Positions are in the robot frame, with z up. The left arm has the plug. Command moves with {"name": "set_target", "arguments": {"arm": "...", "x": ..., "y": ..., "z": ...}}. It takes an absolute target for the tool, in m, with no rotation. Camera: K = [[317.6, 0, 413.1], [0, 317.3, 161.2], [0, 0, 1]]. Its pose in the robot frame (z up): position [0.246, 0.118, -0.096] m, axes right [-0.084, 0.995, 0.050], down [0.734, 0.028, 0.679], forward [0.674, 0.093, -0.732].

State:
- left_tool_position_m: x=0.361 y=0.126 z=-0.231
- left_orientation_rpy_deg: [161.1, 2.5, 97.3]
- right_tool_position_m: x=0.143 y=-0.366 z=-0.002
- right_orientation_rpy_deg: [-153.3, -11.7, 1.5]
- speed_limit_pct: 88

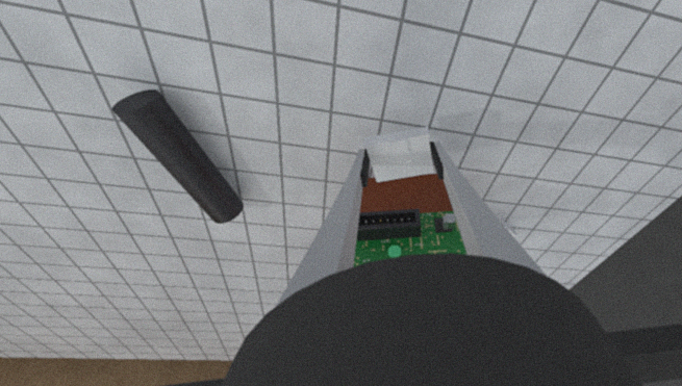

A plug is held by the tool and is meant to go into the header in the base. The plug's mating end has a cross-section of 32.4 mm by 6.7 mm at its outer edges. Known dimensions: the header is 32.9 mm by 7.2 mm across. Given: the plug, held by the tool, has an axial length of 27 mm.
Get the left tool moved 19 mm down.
{"name": "set_target", "arguments": {"arm": "left", "x": 0.361, "y": 0.126, "z": -0.250}}
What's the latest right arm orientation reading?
[-153.3, -11.7, 1.5]
